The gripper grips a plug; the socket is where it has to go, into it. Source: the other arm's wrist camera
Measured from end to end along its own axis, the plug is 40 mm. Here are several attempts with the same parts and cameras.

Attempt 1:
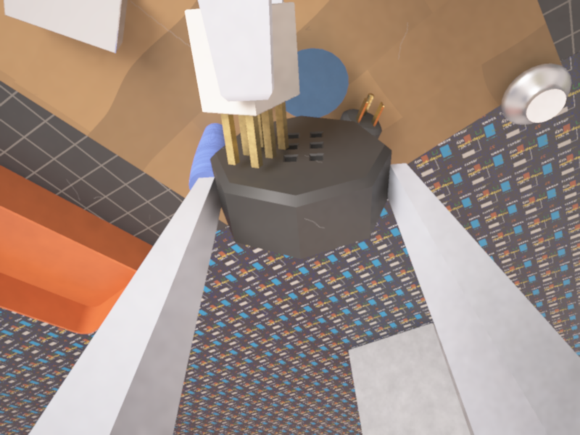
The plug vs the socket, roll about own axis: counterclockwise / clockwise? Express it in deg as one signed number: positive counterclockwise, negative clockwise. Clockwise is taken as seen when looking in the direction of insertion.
-23.9
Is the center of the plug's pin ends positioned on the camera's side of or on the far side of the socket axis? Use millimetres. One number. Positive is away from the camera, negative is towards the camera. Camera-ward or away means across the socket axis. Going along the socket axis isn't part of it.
-6.5
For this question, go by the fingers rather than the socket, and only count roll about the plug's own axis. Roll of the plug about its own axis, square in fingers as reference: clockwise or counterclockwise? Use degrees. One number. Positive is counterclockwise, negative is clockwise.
-23.9
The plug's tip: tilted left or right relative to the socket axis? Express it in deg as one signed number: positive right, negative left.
-0.9
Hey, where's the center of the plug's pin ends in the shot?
(259, 155)
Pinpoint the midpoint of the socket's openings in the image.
(304, 145)
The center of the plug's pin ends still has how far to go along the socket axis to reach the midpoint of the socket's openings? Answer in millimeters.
1.5 mm

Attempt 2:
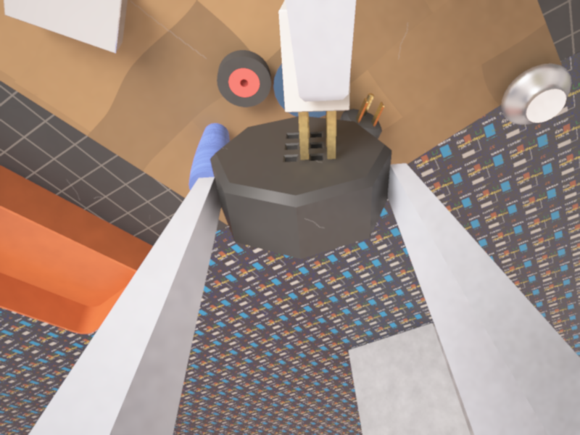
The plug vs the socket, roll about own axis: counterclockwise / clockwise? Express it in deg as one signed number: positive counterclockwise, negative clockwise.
0.0
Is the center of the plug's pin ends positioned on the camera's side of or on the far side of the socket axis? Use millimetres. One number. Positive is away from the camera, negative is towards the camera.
-2.0
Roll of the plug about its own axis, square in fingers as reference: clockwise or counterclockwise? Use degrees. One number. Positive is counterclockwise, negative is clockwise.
0.0
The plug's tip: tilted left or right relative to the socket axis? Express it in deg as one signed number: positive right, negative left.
-1.3
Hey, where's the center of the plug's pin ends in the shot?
(317, 146)
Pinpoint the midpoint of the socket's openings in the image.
(304, 145)
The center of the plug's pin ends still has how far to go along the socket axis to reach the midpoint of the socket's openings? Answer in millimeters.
0.6 mm

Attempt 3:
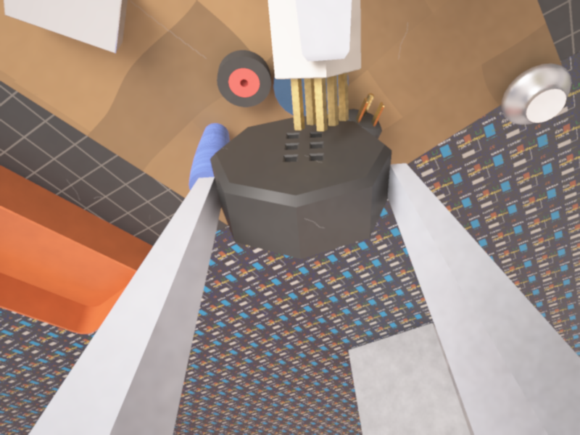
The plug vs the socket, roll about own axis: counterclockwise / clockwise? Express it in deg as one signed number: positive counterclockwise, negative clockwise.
-27.8
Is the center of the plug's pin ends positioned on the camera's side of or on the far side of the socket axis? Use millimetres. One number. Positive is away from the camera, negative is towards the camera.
6.7
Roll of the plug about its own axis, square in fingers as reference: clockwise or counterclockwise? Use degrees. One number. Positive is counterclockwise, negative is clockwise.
-27.8
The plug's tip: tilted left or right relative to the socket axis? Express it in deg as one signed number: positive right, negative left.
0.5
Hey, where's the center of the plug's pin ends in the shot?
(322, 124)
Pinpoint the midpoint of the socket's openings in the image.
(304, 145)
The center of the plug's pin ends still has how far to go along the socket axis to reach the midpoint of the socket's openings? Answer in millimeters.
4.0 mm

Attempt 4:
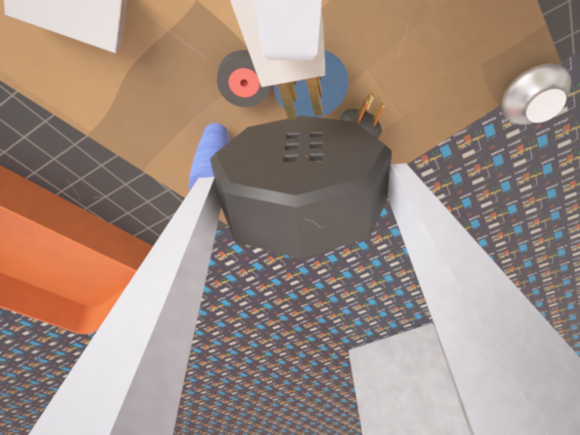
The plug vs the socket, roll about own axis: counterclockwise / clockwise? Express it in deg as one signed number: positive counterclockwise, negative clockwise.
-1.6
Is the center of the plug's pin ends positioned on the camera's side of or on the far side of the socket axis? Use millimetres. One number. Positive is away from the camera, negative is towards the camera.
5.0
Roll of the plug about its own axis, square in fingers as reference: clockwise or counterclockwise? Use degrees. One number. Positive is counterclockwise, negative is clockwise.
-1.3
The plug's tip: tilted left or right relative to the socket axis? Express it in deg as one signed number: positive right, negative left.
9.1
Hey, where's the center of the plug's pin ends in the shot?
(305, 97)
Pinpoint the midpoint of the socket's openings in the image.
(304, 145)
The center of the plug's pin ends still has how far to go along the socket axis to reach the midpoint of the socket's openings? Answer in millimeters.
14.1 mm

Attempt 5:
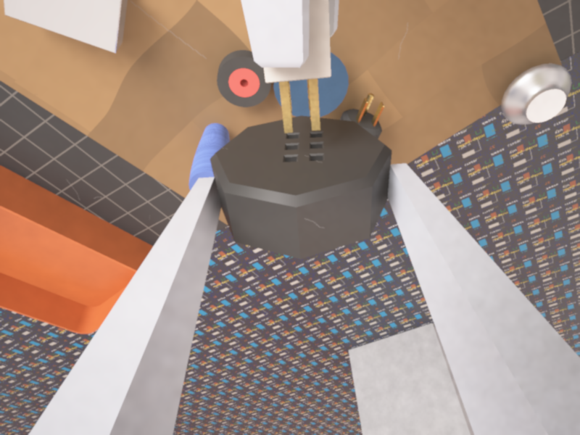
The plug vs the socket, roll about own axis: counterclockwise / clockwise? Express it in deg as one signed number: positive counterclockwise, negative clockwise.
3.5
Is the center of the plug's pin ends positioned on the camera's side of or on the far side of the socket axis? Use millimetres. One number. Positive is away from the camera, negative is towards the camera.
0.2
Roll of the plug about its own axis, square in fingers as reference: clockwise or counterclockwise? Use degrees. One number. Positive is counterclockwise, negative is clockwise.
17.8
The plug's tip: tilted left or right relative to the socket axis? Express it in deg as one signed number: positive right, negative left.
0.8
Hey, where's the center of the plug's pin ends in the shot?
(301, 119)
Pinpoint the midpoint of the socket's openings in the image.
(304, 145)
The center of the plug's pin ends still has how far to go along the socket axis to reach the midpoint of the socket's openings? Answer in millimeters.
9.0 mm

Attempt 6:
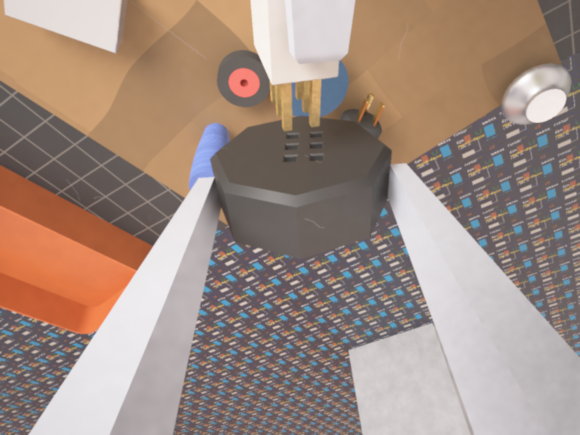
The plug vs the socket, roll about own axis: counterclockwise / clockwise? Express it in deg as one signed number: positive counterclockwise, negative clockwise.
16.0
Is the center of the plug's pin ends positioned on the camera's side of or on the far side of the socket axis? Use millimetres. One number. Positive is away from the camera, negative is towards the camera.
-1.7
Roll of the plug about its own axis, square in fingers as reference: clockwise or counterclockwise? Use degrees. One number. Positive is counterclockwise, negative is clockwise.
0.1
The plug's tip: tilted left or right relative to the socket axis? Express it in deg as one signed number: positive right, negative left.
-3.3
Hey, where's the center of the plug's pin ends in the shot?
(294, 112)
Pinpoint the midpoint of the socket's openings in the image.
(304, 145)
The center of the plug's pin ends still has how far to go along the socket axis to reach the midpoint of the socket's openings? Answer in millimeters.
12.1 mm

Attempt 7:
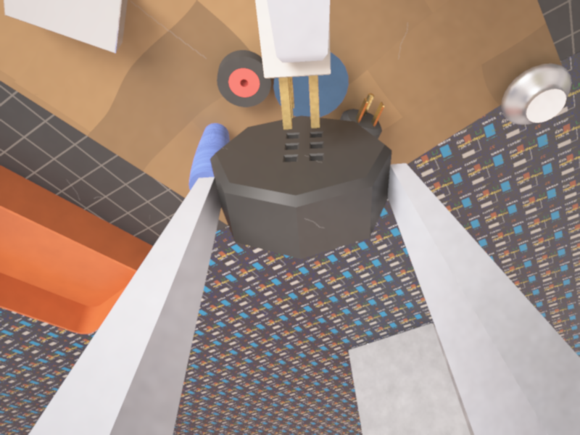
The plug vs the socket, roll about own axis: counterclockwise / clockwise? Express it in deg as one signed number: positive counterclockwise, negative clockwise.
0.0
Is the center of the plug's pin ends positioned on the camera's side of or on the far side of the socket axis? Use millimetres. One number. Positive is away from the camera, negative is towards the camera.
0.0
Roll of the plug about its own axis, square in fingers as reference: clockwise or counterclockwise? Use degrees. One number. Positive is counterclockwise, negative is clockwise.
0.0
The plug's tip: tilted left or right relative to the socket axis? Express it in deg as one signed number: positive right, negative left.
0.0
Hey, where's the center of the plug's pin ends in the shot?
(302, 116)
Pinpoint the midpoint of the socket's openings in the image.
(304, 145)
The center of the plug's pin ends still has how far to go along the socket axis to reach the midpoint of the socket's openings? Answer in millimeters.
10.0 mm

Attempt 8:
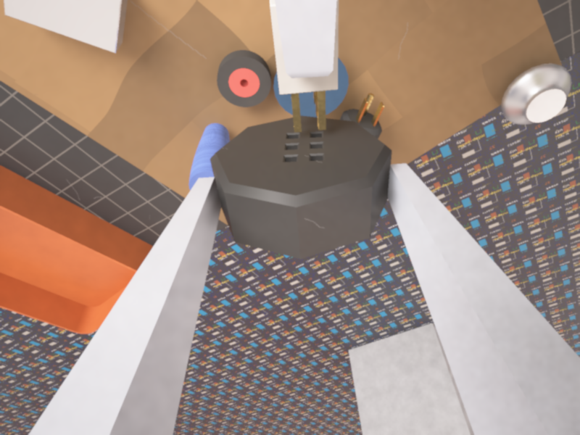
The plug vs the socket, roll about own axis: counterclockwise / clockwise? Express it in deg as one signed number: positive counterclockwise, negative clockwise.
4.5
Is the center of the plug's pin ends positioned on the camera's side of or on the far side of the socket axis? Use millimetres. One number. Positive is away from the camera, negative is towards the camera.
13.9
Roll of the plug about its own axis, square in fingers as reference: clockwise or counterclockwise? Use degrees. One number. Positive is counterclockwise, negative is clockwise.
4.6
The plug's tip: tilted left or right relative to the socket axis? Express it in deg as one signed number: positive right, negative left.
0.0
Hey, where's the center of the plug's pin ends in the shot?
(308, 115)
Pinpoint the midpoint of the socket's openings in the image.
(304, 145)
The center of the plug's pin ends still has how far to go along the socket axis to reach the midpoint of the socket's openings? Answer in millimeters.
4.5 mm
